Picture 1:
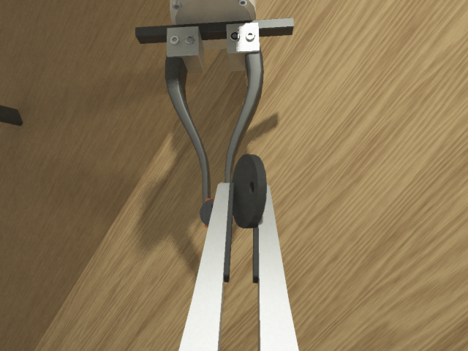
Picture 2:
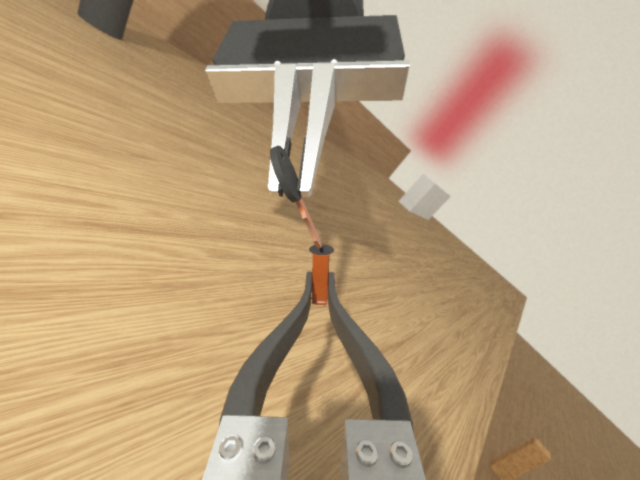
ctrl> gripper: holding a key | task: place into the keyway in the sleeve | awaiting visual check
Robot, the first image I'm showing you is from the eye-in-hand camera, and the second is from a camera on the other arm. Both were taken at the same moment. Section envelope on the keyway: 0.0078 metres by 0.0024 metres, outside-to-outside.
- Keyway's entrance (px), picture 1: [214, 213]
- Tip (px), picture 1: [214, 202]
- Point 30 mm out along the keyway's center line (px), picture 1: [204, 211]
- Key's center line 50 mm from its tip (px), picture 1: [259, 186]
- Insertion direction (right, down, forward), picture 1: [0.05, 0.13, 0.99]
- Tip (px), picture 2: [319, 247]
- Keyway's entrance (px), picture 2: [321, 249]
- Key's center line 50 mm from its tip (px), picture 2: [276, 151]
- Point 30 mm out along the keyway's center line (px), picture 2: [323, 193]
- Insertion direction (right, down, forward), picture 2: [-0.03, 0.92, 0.40]
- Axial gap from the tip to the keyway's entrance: 4 mm
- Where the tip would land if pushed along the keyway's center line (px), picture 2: [319, 253]
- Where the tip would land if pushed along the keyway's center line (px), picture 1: [215, 202]
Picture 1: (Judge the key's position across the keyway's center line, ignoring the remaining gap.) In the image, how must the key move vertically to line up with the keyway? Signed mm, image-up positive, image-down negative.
-5 mm
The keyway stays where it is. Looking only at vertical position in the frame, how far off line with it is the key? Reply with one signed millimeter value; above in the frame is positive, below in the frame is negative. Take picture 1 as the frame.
+5 mm
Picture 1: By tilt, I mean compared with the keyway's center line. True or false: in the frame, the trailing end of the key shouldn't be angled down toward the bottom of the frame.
False
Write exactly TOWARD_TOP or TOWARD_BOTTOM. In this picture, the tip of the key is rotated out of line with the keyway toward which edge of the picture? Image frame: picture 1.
TOWARD_BOTTOM
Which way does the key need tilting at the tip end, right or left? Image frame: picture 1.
Right
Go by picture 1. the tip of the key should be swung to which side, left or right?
right
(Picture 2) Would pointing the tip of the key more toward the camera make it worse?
No
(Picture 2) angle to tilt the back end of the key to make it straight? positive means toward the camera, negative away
-2.4°
